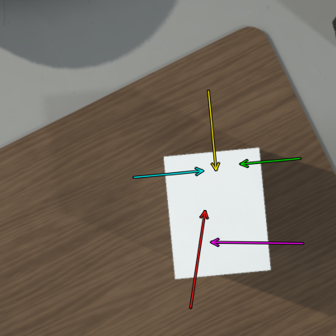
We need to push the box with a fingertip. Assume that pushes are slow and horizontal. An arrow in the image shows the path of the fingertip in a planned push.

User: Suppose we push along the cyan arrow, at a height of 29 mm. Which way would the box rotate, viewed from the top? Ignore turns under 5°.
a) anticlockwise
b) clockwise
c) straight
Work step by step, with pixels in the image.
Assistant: The push goes from (133, 177) to (202, 170).
In the image, it goes mostly right.
The center of mass is at (219, 209).
The push's line passes above the center of mass.
Pushing right, above the center of mass, turns it clockwise.
Answer: b
